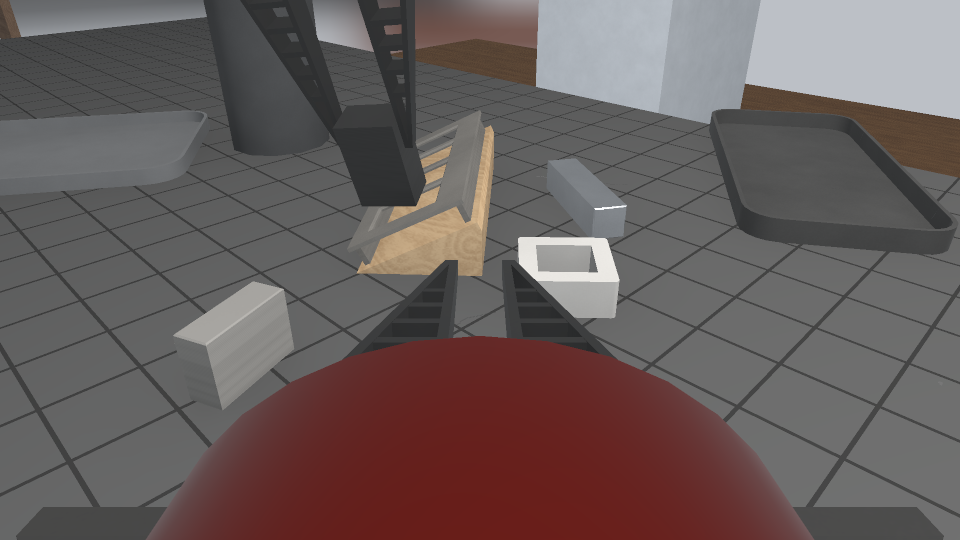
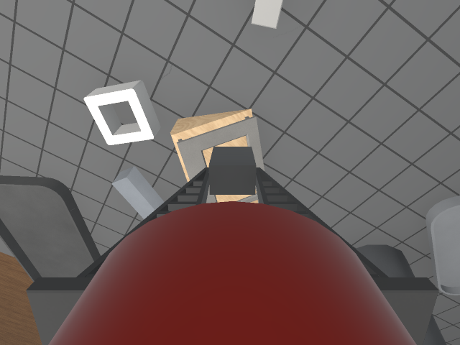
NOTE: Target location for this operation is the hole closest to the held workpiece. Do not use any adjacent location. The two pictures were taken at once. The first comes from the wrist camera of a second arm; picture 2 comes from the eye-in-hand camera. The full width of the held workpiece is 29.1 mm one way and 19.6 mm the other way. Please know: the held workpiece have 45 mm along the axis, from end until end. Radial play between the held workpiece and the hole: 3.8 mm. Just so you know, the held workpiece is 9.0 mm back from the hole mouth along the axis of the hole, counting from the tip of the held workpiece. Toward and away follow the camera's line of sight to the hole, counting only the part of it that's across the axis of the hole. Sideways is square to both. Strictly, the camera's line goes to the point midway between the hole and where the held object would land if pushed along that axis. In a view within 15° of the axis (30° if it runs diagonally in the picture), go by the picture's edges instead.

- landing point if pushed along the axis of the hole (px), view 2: (228, 153)

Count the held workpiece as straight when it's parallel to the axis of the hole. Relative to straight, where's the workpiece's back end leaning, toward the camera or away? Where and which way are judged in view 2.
It's leaning toward the camera.

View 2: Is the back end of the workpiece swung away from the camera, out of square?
No
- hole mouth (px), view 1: (405, 205)
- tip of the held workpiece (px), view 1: (394, 193)
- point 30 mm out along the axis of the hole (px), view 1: (376, 154)
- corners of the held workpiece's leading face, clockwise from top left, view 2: (213, 146), (251, 146), (251, 170), (213, 170)
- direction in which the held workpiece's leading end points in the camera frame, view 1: [0.17, 0.71, 0.69]

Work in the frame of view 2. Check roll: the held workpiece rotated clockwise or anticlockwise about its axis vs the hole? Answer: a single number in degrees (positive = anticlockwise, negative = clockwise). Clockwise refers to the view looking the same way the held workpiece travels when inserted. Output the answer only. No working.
-13.6

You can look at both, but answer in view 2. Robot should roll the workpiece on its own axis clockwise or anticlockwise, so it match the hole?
anticlockwise

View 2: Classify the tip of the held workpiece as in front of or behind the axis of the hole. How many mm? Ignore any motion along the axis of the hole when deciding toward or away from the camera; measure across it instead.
3.1 mm in front

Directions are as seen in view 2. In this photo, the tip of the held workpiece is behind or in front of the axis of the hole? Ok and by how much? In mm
3.1 mm in front
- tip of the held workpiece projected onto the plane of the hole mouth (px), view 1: (403, 208)
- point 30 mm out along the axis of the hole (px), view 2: (241, 176)
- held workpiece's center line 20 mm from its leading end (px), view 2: (232, 167)
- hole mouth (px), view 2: (228, 158)

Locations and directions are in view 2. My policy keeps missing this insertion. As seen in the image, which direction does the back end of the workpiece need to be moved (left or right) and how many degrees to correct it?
Right, 10.1 degrees

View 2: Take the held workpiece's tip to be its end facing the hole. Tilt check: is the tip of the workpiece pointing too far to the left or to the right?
right

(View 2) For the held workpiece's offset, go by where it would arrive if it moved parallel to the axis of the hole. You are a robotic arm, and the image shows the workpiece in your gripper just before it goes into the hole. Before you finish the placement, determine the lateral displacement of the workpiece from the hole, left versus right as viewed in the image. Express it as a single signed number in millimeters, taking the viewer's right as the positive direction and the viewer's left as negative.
+2.1 mm

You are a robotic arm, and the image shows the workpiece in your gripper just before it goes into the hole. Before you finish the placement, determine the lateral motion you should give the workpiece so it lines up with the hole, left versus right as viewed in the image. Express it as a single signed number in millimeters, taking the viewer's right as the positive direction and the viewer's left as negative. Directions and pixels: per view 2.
-2.1 mm
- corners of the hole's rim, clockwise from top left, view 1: (380, 208), (439, 181), (434, 201), (370, 229)
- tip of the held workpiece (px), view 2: (232, 159)
